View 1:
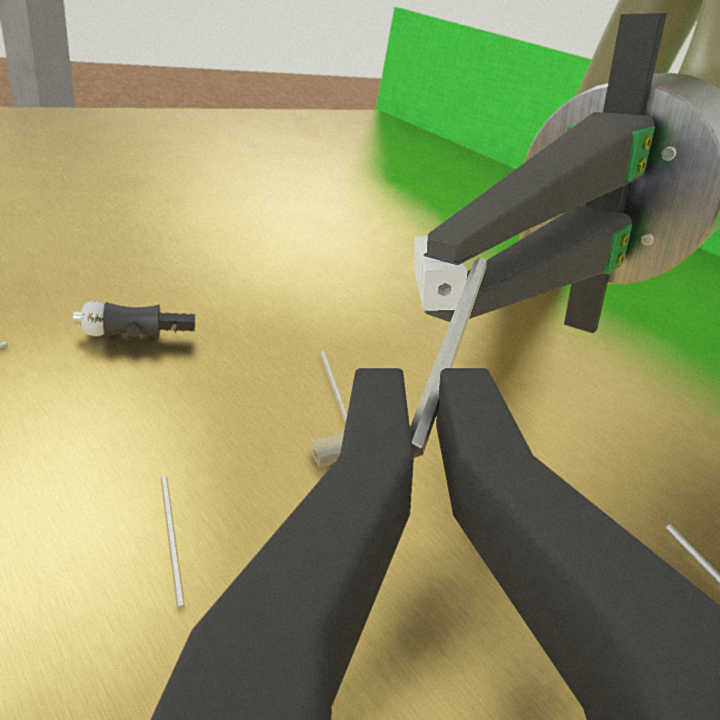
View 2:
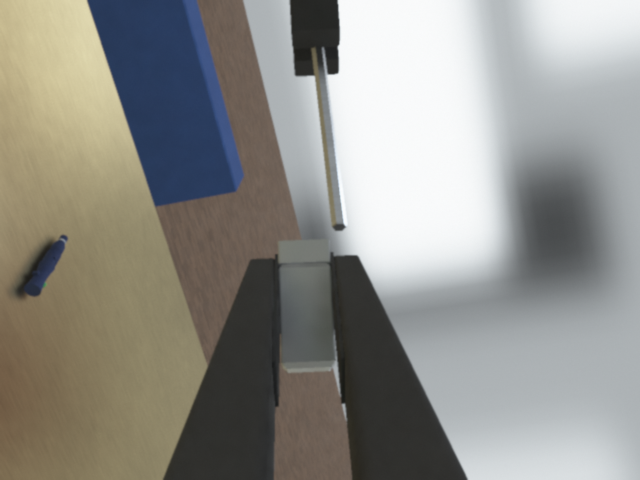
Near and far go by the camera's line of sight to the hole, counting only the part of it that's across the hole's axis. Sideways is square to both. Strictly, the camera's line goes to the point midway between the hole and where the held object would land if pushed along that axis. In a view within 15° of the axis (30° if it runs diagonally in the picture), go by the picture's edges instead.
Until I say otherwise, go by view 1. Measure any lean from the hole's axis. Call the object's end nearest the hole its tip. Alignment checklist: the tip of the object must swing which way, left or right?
left
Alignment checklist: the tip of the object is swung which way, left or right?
right
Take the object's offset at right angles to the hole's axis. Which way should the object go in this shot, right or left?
It should go left.
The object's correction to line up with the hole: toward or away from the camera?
Away
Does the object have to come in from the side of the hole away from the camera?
No
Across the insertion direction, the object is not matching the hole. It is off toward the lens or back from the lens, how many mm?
Toward the lens, 4 mm.
